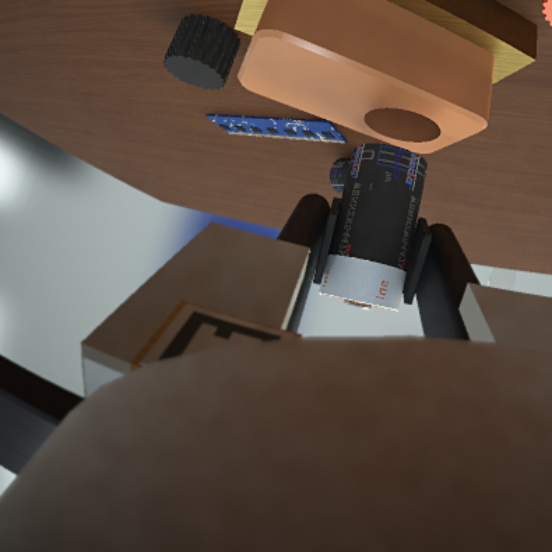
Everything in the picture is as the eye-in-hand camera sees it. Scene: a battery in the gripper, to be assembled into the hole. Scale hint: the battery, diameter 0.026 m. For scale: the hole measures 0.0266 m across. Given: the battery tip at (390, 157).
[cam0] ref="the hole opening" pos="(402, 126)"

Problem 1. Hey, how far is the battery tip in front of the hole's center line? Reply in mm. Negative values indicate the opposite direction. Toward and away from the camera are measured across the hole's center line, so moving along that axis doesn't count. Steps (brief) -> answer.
Tip at (390, 157), hole at (402, 126)
Gap along the axis ≈ 10.2 mm
Pushed straight in, it lands at (396, 131)
Its miss has a component of 6.0 px away from the viewer
Scale that way ≈ 1.13 px/mm
Offset = 6.0 / 1.13 = 5.3 mm
Final answer: -5.3
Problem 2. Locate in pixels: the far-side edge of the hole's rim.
(399, 140)
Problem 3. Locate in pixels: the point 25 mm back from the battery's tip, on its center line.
(374, 228)
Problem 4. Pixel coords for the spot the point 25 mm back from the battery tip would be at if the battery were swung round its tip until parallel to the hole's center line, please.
(374, 228)
